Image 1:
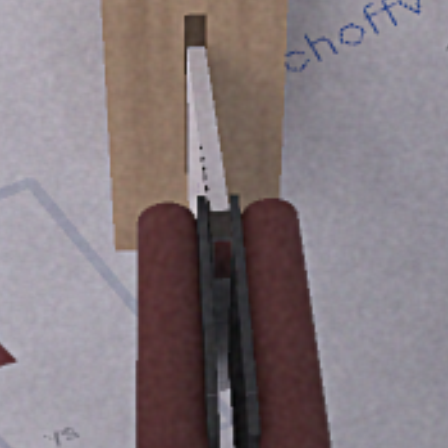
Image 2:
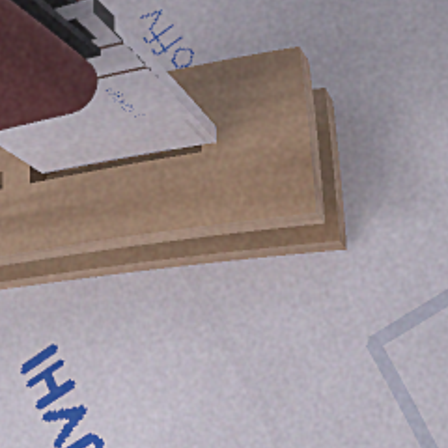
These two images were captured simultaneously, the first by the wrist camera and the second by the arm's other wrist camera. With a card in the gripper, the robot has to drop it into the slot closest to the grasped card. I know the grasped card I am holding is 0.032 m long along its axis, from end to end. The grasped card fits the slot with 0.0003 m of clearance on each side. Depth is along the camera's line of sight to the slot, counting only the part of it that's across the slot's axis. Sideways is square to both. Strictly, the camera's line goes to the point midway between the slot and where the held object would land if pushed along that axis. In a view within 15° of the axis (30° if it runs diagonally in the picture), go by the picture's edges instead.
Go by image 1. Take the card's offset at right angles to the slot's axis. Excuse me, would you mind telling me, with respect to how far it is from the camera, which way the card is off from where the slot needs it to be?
Too far from the camera

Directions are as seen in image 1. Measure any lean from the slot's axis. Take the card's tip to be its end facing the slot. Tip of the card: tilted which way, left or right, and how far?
2° to the left
